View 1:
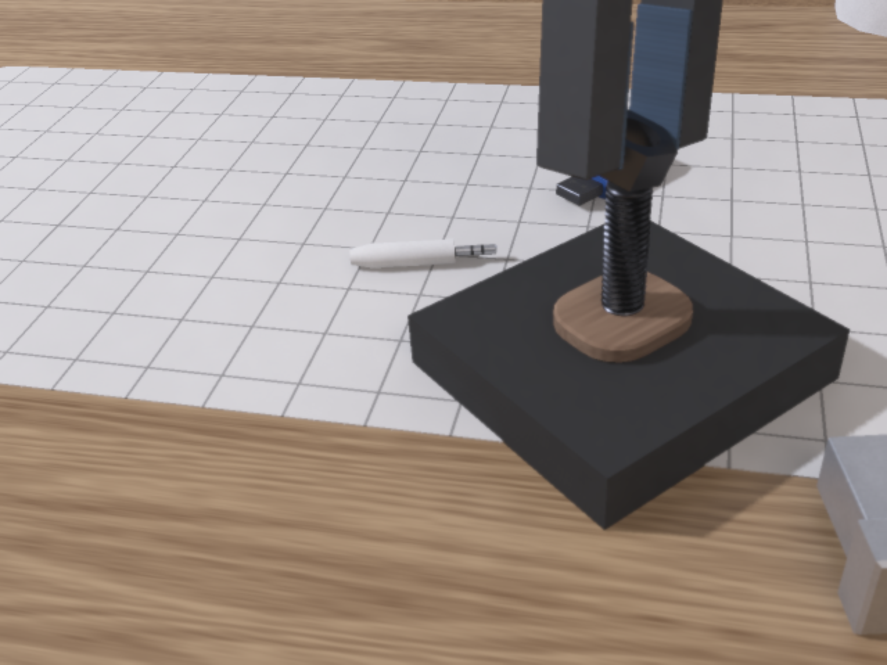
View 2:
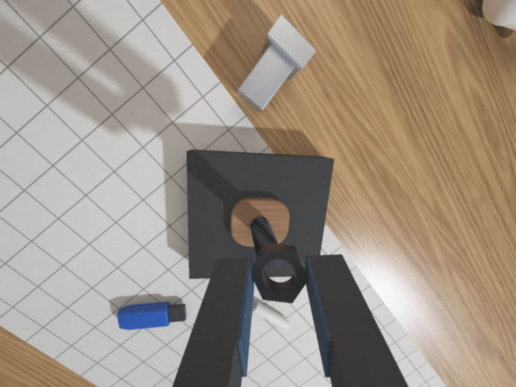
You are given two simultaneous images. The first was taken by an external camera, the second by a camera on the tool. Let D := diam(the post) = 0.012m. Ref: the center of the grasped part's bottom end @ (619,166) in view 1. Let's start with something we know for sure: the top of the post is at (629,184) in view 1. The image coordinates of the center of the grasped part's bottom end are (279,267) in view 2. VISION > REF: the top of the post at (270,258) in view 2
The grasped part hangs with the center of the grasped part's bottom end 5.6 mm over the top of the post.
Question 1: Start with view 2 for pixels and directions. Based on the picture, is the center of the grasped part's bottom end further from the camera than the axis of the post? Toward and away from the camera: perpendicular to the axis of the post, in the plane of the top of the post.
Yes
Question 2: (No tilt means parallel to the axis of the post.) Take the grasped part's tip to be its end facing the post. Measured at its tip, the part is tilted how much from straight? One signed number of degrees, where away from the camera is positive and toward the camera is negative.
+19°
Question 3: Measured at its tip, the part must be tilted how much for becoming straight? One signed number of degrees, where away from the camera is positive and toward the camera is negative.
-19°
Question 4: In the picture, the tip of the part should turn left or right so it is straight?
left
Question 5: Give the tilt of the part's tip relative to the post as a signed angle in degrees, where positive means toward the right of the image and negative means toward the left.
+8°
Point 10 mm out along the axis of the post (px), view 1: (632,148)
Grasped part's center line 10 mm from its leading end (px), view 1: (636,132)
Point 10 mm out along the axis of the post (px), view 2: (274,271)
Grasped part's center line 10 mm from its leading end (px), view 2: (278,275)
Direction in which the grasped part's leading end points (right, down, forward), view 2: [0.12, 0.02, 0.99]
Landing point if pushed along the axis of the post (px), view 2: (276,259)
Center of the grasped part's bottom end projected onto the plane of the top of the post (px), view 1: (618,186)
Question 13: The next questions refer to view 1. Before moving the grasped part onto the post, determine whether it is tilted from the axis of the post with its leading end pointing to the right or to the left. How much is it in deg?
21° left
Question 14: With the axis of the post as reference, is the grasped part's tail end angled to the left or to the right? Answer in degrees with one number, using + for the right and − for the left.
21
